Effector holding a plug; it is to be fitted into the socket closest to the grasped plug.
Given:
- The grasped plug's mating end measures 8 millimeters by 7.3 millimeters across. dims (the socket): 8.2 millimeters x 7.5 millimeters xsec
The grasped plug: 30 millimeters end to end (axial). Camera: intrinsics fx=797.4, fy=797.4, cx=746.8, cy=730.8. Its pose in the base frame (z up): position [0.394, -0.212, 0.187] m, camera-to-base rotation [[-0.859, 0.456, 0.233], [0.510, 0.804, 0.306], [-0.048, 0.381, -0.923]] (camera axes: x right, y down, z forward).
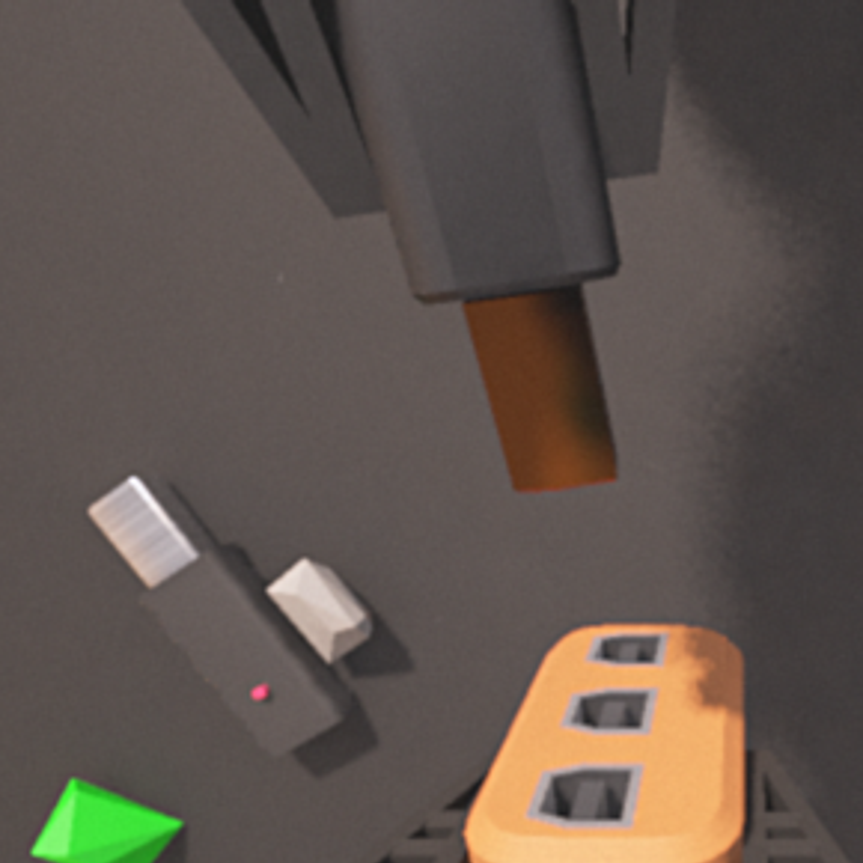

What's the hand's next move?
Tilt the plug's rear end 8° to the right, pivoting on its tip. Roll it 8° clockwise, as seen from its rear end. Shift the plug 1.4 mm to the left. Then slide it straight in.
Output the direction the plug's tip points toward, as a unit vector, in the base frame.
[0.40, 0.90, -0.18]
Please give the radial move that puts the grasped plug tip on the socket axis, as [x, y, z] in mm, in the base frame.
[1.2, -0.8, 0.0]
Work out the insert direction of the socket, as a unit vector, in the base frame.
[0.52, 0.84, -0.15]
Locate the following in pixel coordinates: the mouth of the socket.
[586, 793]
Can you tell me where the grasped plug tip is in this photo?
[568, 475]
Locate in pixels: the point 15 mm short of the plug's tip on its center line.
[510, 234]
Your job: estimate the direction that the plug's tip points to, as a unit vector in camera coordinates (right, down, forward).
[0.12, 0.83, 0.54]
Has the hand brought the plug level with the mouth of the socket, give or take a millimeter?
No
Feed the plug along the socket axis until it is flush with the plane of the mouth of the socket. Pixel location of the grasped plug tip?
[602, 794]
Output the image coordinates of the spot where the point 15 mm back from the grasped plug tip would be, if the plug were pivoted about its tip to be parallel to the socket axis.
[542, 231]
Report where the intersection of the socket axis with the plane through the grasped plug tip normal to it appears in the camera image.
[548, 475]
